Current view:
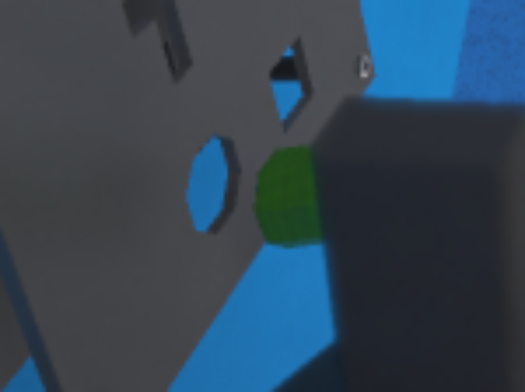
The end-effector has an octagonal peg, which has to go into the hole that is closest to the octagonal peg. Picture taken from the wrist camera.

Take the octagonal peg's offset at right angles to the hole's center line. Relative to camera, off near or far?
Near
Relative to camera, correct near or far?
Far
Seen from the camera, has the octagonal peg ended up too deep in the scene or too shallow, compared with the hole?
Too shallow
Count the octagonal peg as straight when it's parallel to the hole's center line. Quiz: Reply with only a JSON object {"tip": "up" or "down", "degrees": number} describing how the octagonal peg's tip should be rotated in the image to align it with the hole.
{"tip": "up", "degrees": 6}
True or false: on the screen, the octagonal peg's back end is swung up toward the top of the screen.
True
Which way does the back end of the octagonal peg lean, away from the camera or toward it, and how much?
Toward the camera, 4 degrees.
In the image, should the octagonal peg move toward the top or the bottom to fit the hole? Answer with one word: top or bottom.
top
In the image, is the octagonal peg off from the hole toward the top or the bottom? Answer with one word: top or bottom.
bottom
